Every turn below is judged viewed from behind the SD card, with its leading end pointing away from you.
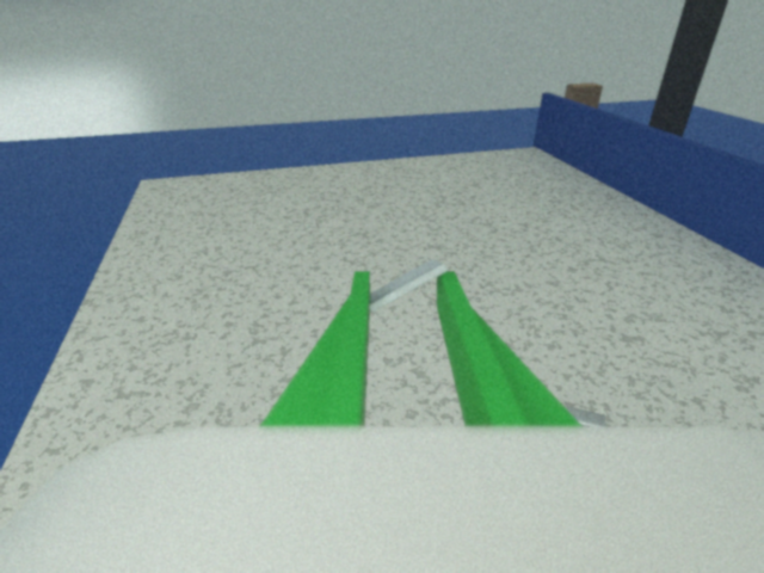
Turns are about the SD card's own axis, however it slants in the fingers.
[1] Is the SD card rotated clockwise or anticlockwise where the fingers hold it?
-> Anticlockwise
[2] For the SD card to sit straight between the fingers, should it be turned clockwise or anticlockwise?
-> Clockwise
